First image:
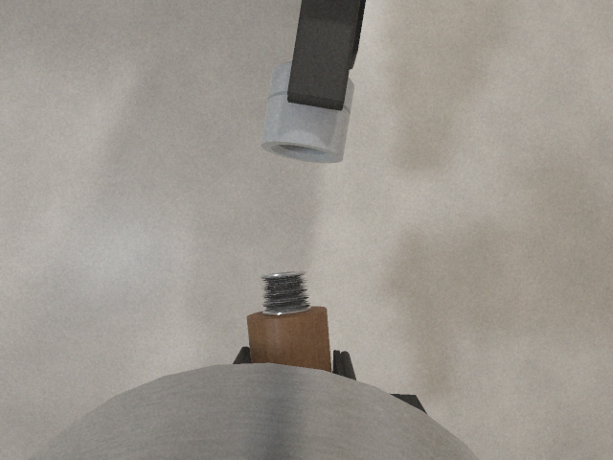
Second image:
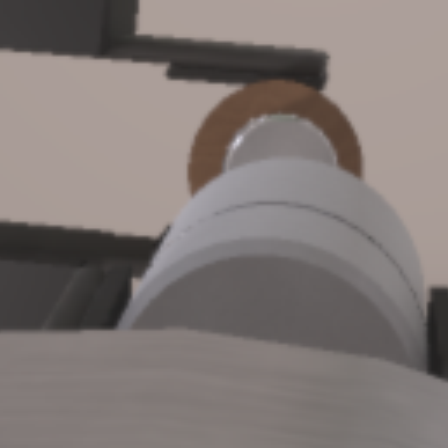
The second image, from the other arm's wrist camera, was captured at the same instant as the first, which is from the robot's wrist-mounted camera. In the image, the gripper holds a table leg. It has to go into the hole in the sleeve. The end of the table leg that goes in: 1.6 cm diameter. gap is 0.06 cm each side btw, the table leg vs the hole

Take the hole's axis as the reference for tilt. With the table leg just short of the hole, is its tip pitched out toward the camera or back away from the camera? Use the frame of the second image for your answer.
Out toward the camera

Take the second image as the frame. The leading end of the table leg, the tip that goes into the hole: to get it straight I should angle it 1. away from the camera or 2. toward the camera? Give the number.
1

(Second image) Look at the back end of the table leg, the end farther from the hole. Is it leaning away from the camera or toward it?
Away

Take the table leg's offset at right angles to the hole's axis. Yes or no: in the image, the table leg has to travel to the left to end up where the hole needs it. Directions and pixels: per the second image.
No

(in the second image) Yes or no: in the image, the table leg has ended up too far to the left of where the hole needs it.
Yes

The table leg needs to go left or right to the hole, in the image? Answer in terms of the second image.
Right

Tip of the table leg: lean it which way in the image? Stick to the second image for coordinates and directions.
Left

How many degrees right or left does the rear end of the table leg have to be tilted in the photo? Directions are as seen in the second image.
5° right.

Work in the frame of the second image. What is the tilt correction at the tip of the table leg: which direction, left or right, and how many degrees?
Left, 5°
